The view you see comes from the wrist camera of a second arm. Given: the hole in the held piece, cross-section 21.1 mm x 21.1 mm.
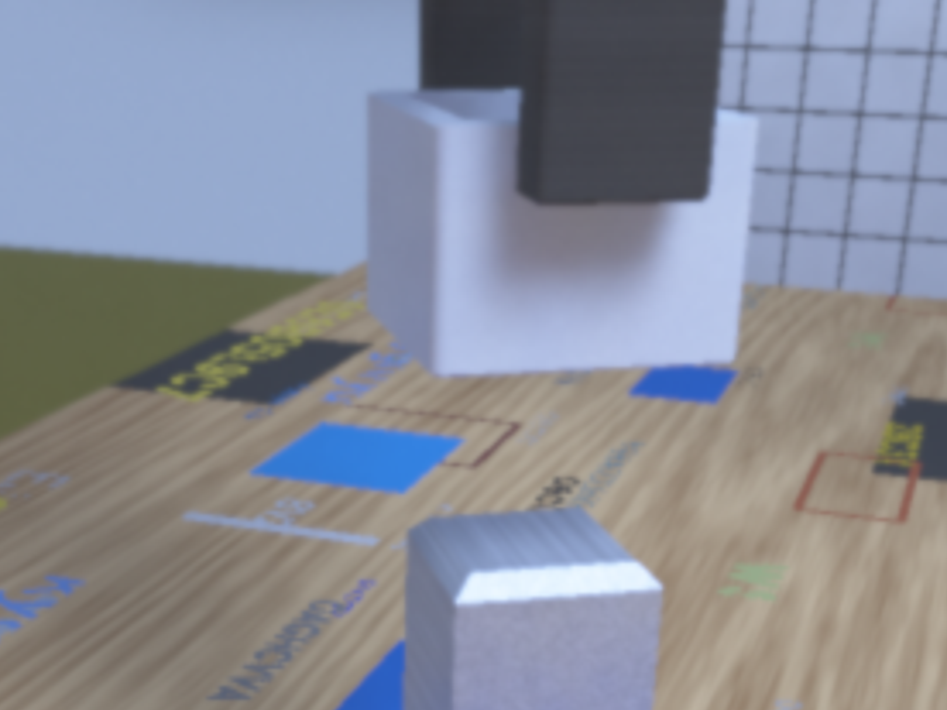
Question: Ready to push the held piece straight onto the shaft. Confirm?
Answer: Yes. It's lined up and straight, so guide it straight on.
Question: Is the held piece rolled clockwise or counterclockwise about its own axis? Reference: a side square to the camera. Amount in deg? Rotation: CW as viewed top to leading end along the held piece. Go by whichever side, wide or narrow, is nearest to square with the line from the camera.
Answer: counterclockwise, 18°
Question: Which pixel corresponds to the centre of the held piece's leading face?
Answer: (539, 334)
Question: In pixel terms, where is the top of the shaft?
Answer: (530, 538)
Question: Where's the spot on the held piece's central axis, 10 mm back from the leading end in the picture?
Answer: (545, 225)
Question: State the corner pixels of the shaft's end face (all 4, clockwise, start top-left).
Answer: (430, 516), (582, 507), (637, 562), (471, 573)
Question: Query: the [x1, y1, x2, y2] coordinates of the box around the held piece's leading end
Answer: [363, 298, 739, 379]
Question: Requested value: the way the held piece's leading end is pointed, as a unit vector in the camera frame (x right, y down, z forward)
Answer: [-0.01, 0.91, 0.42]
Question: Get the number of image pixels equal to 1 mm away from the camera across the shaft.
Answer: 3.5
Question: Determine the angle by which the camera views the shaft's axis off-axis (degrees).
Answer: 70°
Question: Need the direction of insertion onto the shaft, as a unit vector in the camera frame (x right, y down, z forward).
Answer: [-0.01, 0.91, 0.42]
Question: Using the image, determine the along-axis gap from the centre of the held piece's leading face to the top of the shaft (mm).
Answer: 20.2 mm
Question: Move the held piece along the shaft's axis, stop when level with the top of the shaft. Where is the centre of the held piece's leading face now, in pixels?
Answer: (529, 538)
